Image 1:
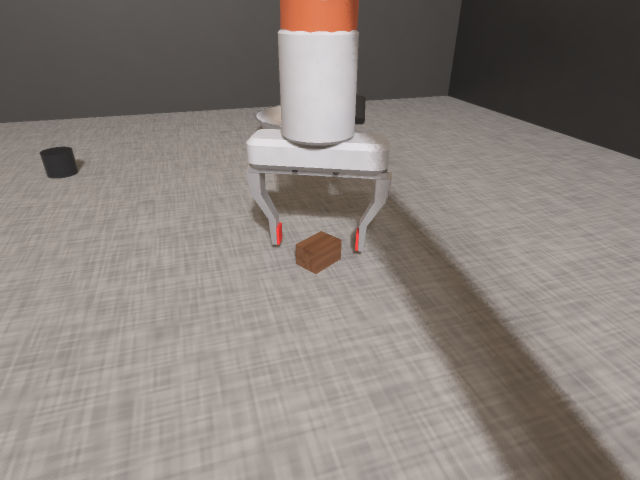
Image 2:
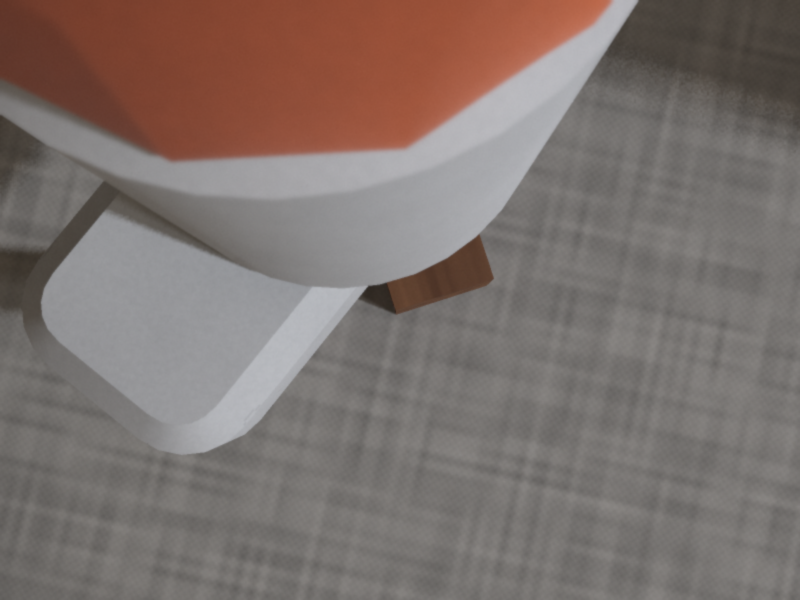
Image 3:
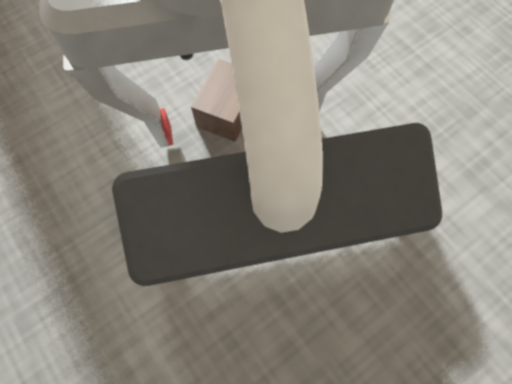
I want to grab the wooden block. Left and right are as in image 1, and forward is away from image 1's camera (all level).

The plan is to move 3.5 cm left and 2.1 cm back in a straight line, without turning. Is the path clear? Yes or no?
No
